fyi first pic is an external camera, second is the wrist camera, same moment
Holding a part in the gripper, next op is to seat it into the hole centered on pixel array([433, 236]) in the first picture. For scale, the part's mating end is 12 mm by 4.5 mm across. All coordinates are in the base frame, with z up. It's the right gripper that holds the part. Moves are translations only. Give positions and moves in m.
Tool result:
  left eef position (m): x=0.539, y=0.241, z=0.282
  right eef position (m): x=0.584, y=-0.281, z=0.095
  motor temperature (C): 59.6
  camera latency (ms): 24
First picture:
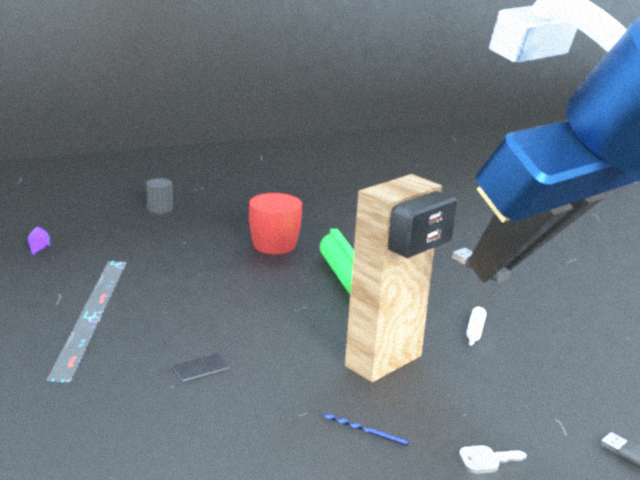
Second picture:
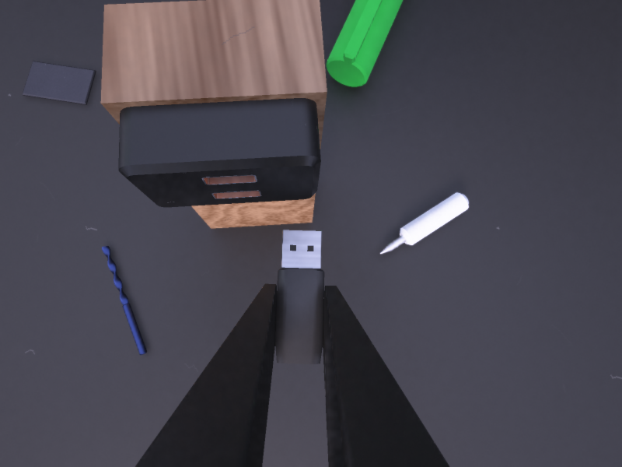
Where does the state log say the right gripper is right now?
x=0.584, y=-0.281, z=0.095
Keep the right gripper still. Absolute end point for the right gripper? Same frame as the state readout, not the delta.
x=0.584, y=-0.281, z=0.095
